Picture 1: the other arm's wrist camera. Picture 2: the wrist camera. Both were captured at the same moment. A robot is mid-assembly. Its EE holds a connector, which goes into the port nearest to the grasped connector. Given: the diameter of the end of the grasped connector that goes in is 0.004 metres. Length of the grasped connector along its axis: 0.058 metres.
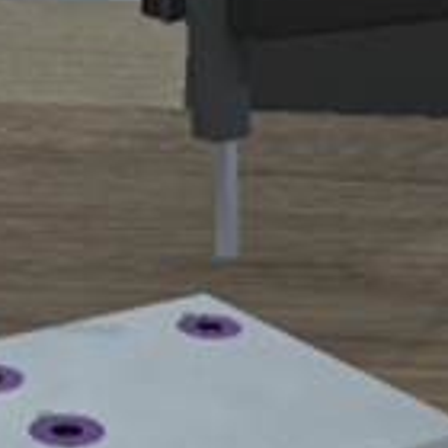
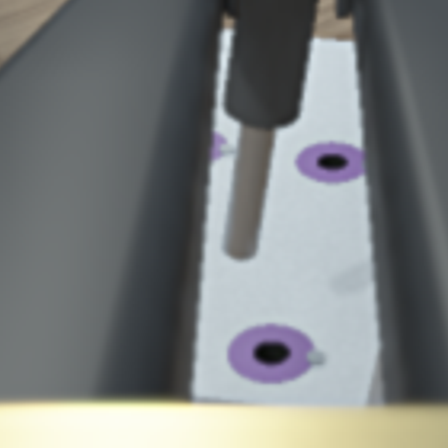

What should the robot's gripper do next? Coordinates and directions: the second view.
Tilt the connector's top 8° left, pivoting on its leading end. Shift the connector 3.4 mm right and 1.3 mm toward the camera. Then push it straight in.
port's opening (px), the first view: [209, 326]
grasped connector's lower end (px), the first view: [227, 258]
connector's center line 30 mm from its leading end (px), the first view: [217, 51]
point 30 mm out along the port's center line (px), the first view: [221, 130]
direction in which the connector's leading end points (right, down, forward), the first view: [0.05, 0.98, 0.20]
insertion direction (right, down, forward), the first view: [-0.05, 0.95, 0.30]
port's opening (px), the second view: [271, 353]
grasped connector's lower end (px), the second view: [239, 253]
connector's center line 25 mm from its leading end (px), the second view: [270, 48]
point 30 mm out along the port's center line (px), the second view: [270, 112]
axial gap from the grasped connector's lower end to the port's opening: 11.9 mm
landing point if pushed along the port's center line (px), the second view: [240, 345]
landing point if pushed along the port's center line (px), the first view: [222, 335]

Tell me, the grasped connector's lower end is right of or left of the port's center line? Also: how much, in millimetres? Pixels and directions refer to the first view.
right, 2.0 mm

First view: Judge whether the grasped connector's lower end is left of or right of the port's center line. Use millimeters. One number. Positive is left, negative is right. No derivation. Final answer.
-2.0
